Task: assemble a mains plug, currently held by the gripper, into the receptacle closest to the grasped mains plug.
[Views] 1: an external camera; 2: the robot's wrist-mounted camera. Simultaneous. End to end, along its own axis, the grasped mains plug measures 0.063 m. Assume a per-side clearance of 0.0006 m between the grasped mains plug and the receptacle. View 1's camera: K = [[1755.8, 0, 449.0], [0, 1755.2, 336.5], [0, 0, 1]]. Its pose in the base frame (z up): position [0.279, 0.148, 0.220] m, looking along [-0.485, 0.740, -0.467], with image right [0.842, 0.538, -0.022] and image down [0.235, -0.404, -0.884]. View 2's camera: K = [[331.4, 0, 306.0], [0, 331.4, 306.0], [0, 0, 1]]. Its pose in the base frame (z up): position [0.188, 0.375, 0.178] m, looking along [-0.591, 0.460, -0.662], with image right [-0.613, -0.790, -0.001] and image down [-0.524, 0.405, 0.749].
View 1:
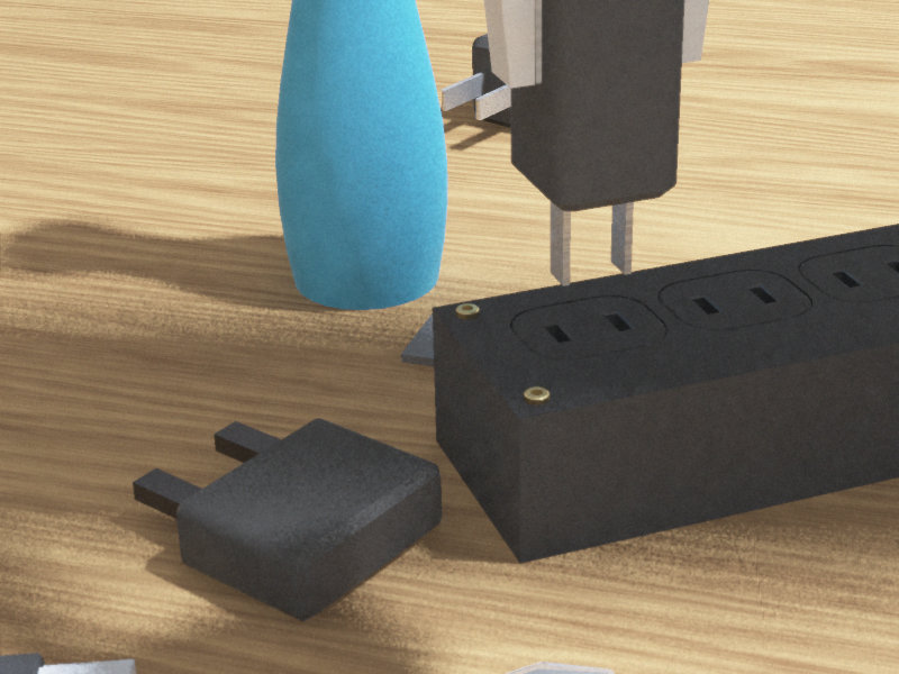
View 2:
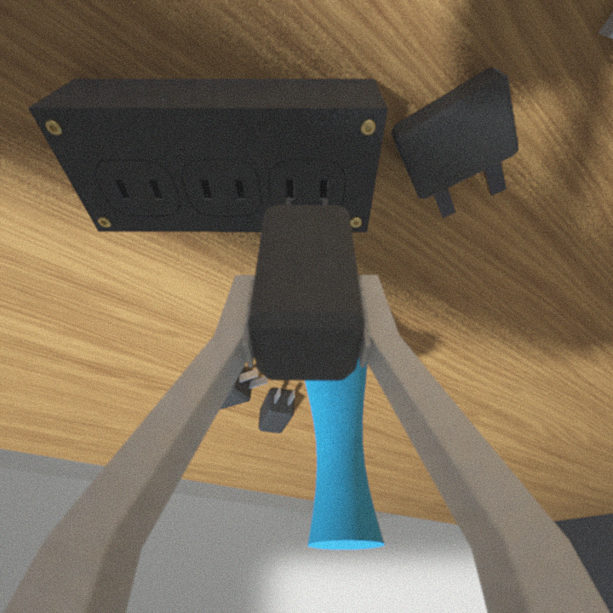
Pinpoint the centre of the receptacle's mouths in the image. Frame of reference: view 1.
(588, 326)
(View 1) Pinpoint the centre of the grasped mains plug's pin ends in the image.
(590, 274)
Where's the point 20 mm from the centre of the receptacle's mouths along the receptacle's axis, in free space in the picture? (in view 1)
(590, 232)
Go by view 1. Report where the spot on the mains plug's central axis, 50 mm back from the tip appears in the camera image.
(595, 21)
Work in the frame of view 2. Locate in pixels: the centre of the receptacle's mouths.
(306, 190)
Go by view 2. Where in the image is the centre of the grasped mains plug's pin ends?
(306, 205)
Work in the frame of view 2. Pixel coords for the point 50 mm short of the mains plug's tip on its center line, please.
(306, 312)
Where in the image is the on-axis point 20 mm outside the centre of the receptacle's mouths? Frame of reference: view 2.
(306, 220)
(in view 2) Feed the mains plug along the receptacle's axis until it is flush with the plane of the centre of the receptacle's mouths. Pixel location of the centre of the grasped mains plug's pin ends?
(306, 188)
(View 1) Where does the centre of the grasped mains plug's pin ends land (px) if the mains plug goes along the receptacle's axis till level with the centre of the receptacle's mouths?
(589, 327)
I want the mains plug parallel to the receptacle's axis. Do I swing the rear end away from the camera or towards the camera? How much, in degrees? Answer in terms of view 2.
0°
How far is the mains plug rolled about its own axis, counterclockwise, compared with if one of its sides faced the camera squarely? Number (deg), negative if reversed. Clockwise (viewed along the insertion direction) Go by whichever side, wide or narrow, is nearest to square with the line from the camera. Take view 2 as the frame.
0
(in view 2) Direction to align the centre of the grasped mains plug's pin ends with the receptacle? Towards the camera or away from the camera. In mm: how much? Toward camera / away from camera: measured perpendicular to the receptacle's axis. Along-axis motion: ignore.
Away, 0.5 mm
